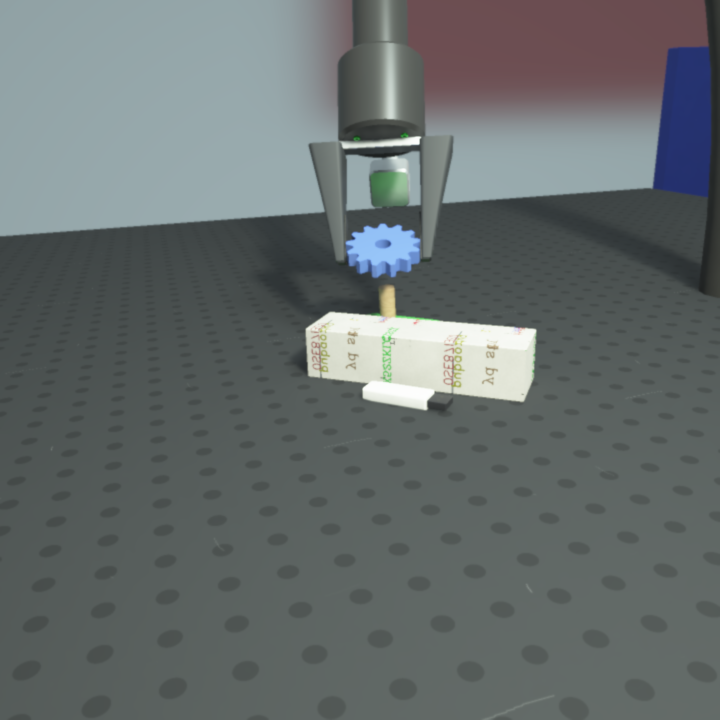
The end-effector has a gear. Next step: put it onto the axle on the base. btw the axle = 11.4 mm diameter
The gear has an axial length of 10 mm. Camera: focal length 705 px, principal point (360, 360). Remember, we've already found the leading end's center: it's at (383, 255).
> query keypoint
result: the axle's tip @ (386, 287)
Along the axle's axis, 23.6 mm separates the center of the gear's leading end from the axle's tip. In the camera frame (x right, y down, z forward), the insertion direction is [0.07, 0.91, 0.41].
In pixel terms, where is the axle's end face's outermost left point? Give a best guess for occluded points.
(378, 287)
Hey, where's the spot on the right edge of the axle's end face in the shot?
(394, 286)
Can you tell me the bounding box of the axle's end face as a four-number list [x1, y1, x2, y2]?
[378, 284, 394, 289]
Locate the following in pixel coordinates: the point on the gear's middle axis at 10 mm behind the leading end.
(383, 244)
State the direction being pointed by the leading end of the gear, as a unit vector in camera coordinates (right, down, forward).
[0.05, 0.74, 0.67]
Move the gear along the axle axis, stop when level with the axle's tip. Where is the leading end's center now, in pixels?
(385, 287)
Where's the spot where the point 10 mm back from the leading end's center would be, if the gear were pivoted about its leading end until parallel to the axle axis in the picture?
(382, 242)
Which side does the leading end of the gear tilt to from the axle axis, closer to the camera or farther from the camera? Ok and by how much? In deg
17.9° farther
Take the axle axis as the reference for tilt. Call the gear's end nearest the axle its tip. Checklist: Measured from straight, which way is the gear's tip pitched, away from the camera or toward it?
The tip is pitched 17.9° away from the camera.
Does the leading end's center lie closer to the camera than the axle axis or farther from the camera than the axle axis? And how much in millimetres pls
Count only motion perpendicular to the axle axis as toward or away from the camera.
Can't tell exactly from this view: probably between 3.0 mm closer and 7.0 mm farther. A closer look or another angle would help.
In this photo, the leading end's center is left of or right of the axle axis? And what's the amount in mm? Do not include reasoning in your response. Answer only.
0.9 mm left
